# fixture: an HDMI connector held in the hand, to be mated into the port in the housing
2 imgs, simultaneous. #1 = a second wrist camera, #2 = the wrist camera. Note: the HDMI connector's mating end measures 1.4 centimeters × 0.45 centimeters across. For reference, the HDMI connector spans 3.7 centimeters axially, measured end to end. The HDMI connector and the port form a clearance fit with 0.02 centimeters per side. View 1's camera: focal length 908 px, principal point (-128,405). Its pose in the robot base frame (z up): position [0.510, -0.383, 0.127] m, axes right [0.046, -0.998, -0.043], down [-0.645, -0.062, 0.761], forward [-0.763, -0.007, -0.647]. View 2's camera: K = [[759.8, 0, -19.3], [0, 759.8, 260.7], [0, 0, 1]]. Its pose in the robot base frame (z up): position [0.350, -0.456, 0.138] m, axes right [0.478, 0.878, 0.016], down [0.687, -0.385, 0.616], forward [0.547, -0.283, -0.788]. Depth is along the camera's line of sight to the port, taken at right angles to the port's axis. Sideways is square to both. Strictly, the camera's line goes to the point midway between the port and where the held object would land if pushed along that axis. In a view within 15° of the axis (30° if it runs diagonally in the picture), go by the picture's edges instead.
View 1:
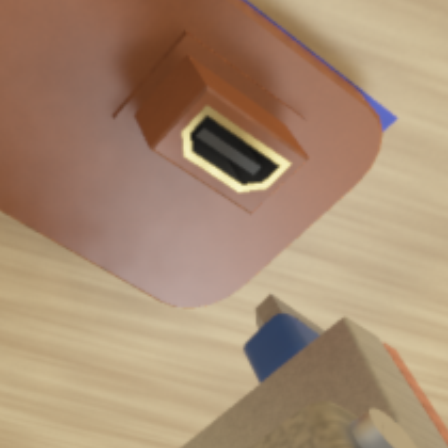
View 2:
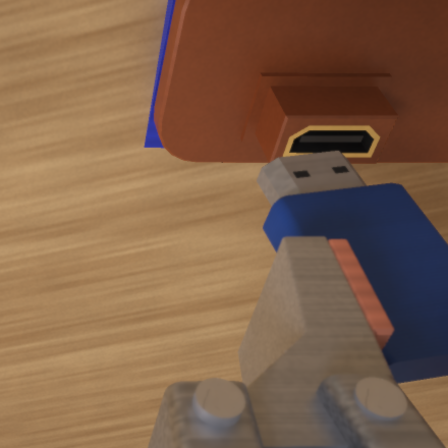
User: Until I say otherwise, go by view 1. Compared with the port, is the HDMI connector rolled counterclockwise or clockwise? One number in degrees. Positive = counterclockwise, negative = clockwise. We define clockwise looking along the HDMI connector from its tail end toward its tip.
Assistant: 0
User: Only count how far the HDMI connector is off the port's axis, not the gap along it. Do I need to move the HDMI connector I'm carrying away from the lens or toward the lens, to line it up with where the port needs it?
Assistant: I need to move it toward the lens.
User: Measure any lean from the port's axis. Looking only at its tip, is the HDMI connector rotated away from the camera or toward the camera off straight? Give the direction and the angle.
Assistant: Away from the camera, 11°
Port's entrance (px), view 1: (230,154)
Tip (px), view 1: (295,331)
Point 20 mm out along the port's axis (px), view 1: (280,238)
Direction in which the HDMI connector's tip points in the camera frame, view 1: [0.08, -0.57, 0.82]
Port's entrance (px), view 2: (333,141)
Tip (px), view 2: (302,163)
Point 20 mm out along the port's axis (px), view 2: (376,214)
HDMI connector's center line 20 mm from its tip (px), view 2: (368,262)
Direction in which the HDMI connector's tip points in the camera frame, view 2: [-0.18, -0.75, 0.63]
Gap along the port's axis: 19.0 mm
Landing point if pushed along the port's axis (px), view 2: (267,96)
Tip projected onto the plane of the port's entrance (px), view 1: (251,249)
